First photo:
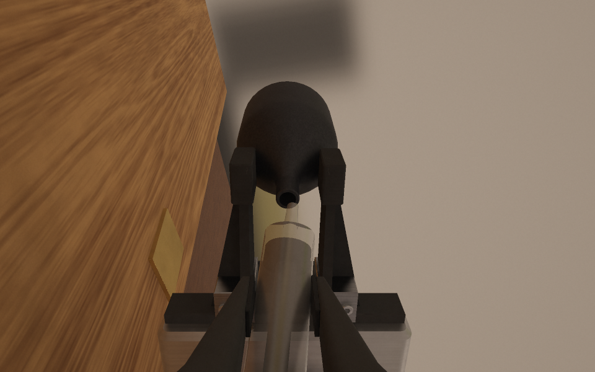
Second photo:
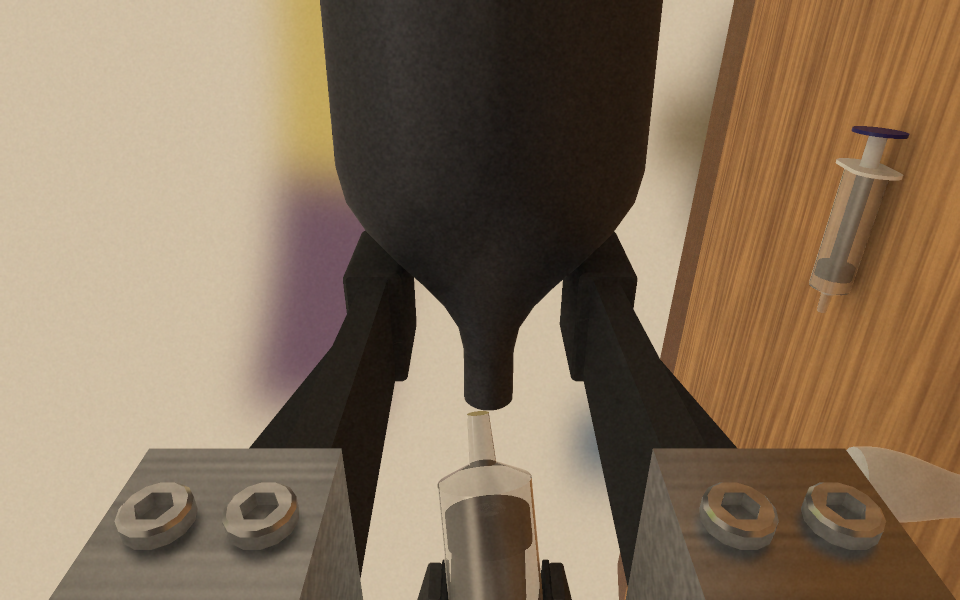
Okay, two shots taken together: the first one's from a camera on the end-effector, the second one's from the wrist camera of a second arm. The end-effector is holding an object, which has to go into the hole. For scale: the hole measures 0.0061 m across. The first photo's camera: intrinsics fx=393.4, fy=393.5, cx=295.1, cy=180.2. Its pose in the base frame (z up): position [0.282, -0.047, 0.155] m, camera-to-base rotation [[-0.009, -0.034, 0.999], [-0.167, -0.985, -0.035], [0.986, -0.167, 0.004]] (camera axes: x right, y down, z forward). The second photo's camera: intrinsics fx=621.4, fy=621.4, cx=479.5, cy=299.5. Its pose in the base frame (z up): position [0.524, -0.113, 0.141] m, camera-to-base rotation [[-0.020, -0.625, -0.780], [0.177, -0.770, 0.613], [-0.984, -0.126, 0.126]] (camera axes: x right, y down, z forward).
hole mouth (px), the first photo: (287,199)
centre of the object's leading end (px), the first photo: (292,205)
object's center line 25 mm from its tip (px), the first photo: (286,269)
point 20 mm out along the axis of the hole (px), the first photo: (287,233)
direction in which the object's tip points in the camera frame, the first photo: [0.08, -0.78, 0.62]
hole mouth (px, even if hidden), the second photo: (488,398)
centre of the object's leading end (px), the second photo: (477,413)
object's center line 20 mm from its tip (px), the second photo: (488,522)
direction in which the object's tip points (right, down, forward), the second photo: [-0.10, -1.00, -0.02]
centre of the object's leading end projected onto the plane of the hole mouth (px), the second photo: (477,401)
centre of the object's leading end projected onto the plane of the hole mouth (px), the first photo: (292,201)

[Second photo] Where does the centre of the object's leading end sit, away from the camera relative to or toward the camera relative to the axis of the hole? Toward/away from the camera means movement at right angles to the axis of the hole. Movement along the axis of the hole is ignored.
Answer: toward

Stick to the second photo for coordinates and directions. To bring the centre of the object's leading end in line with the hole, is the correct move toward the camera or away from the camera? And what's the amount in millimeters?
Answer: 1.1 mm away

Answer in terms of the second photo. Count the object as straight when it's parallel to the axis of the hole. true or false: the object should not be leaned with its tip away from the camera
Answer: true

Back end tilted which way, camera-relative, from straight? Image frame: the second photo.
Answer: Toward the camera.

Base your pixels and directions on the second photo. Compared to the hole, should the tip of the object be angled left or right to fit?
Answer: Right.

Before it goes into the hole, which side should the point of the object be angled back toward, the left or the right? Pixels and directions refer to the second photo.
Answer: It should be angled back toward the right.

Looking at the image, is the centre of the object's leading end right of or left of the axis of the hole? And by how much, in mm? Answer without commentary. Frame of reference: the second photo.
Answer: 1.9 mm left
